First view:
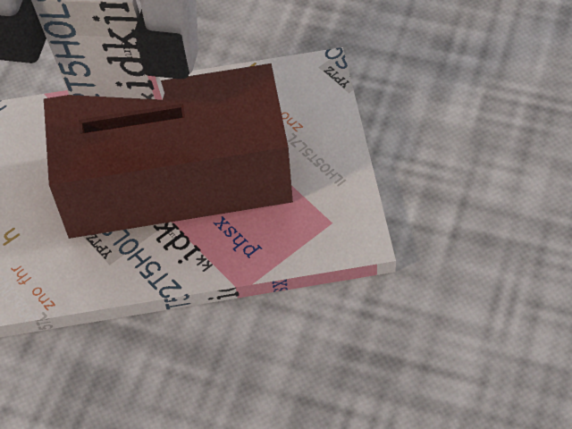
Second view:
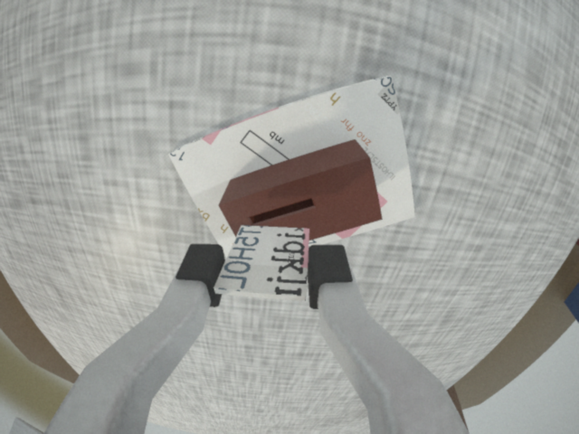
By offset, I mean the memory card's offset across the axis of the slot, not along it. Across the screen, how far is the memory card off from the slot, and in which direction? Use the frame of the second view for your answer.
1.9 mm to the left
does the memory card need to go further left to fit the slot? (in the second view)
no
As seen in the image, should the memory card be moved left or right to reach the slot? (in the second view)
Right
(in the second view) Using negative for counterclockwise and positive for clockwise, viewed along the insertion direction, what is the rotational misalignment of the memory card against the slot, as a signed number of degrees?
+19°
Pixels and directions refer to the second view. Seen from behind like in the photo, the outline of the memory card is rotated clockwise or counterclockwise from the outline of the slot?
clockwise
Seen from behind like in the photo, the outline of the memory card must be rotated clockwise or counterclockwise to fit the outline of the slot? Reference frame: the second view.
counterclockwise
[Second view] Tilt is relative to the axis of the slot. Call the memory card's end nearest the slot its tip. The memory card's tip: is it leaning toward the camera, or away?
away
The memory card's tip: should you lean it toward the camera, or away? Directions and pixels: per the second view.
toward
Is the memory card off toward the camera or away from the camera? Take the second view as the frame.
away from the camera
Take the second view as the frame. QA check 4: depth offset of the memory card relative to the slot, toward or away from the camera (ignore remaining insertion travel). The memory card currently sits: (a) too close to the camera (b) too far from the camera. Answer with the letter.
b
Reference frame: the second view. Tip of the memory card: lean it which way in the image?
Left
